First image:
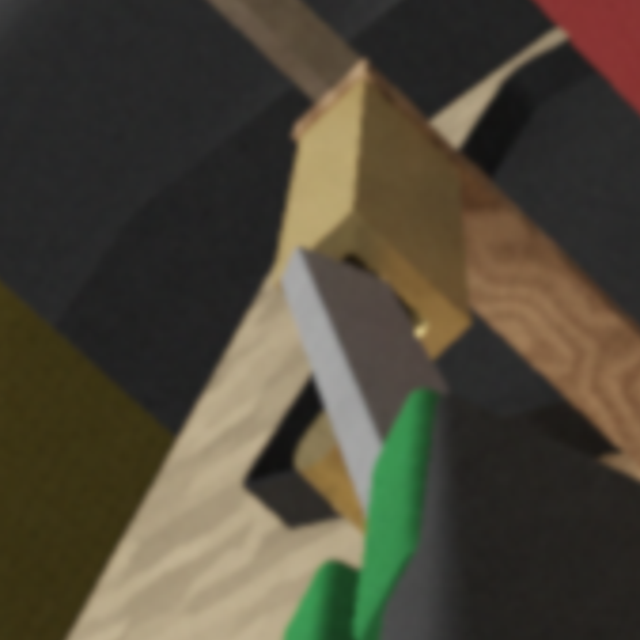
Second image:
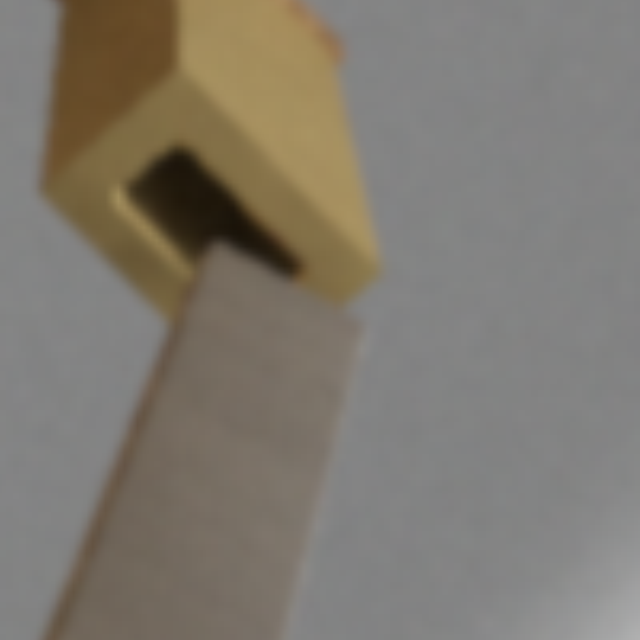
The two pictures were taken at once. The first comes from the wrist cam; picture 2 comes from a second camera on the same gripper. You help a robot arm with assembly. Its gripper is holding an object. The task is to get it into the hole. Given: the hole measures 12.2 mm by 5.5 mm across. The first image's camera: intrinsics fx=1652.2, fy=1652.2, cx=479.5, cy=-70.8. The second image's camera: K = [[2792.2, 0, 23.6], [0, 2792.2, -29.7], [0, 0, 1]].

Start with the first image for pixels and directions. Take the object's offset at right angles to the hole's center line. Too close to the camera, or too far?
Too close.

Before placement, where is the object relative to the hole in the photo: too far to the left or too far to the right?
It's too far to the left.

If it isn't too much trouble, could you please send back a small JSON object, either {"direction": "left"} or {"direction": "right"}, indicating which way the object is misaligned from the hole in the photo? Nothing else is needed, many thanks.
{"direction": "left"}

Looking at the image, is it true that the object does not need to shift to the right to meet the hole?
No

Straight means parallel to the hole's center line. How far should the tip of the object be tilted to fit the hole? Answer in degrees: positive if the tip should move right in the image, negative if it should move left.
+10°

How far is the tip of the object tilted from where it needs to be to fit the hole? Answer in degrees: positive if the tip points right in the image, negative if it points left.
-10°

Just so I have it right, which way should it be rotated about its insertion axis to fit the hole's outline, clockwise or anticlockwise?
Clockwise

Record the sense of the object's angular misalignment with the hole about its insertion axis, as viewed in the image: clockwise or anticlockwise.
anticlockwise

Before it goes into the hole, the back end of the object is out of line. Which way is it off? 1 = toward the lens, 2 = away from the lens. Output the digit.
1
